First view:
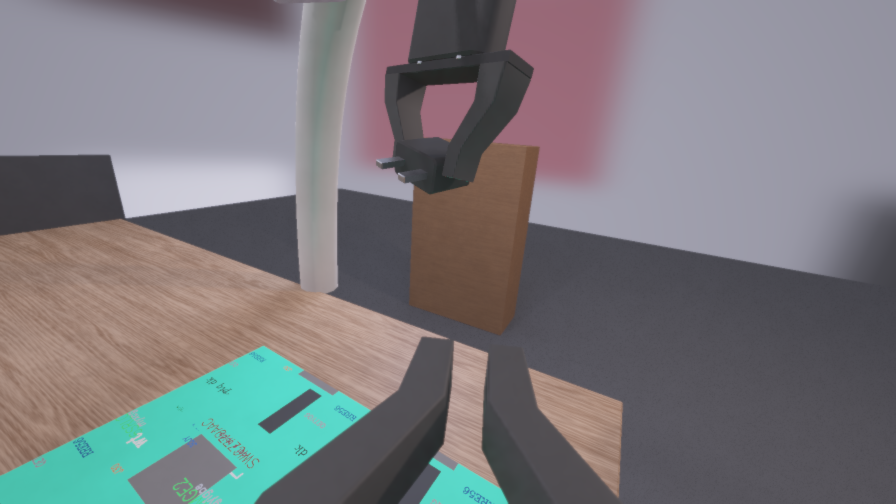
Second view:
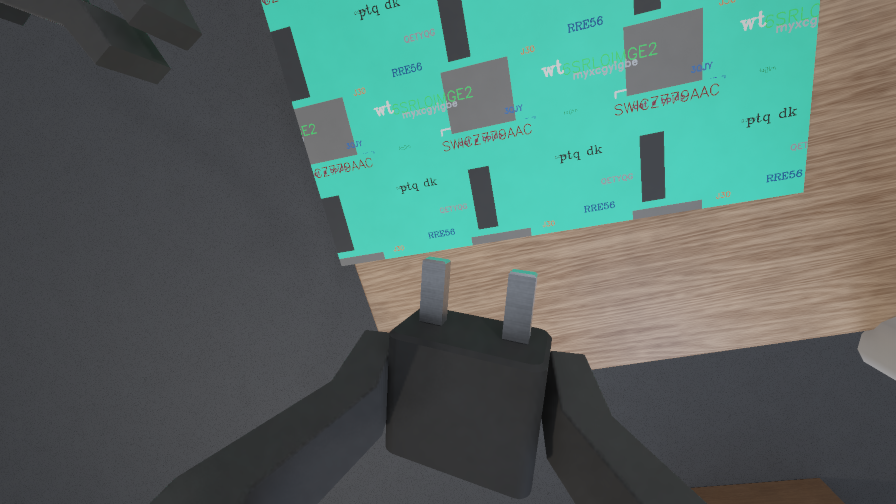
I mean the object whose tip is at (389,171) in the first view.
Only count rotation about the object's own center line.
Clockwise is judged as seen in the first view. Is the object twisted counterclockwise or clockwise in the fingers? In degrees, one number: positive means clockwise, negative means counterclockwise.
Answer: 14

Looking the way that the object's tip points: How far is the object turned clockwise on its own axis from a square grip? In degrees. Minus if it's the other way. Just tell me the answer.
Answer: -14
